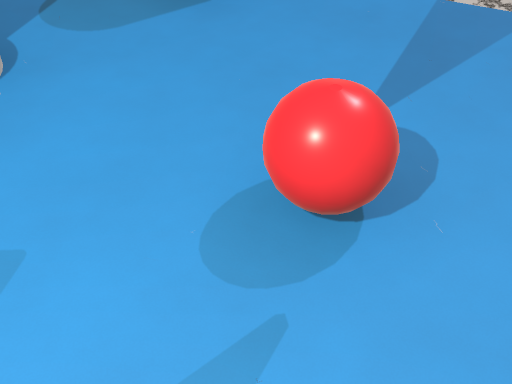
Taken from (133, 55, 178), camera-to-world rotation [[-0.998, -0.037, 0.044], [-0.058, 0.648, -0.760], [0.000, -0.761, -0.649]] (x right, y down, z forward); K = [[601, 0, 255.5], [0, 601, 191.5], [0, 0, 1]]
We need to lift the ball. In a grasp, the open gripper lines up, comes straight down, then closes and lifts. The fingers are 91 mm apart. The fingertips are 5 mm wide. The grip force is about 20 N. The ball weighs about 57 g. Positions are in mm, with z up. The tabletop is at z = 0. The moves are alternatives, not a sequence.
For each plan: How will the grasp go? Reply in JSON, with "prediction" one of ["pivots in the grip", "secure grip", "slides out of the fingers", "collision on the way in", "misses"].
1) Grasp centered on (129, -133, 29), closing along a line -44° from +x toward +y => {"prediction": "slides out of the fingers"}
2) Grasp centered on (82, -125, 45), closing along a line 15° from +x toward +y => {"prediction": "misses"}
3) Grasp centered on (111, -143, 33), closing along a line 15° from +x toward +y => {"prediction": "secure grip"}
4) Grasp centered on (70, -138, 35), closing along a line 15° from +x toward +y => {"prediction": "collision on the way in"}
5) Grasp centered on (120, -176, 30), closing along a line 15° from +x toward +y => {"prediction": "slides out of the fingers"}
